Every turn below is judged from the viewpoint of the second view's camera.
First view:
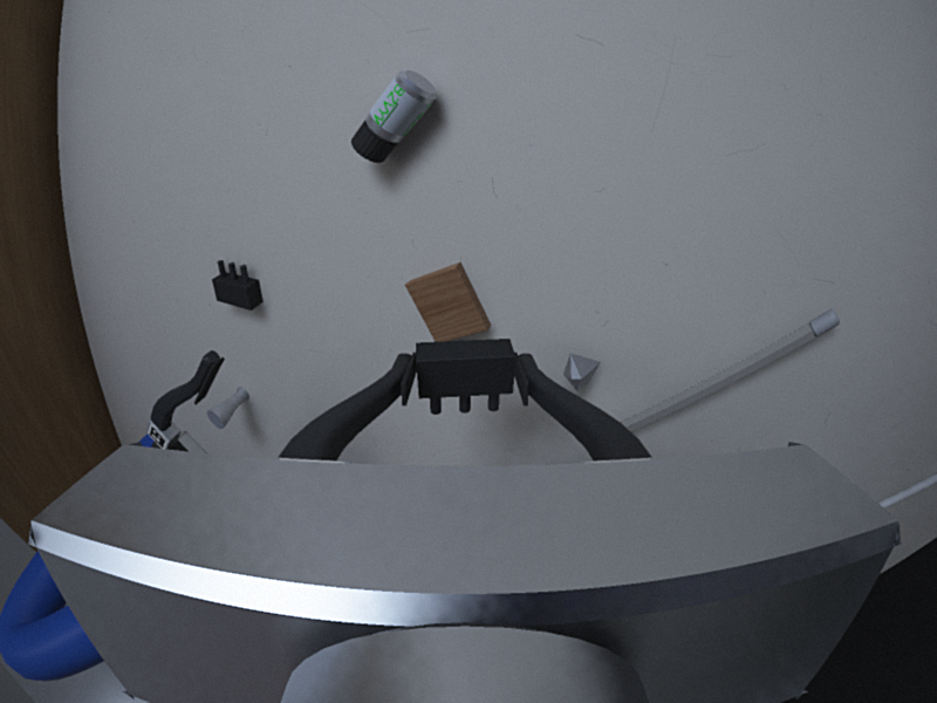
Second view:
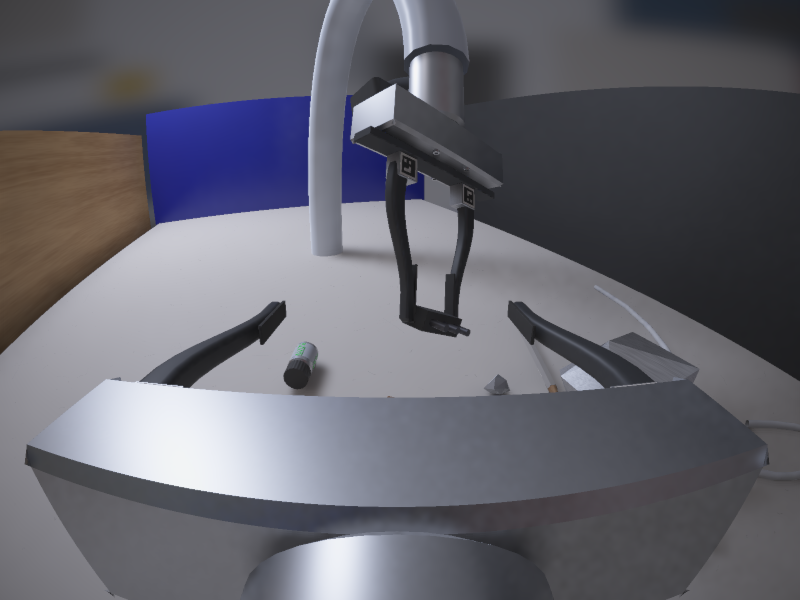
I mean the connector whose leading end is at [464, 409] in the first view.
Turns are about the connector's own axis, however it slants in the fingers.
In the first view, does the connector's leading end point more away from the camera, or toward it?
Away
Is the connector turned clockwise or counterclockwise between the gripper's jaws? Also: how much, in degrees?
Clockwise, 5°
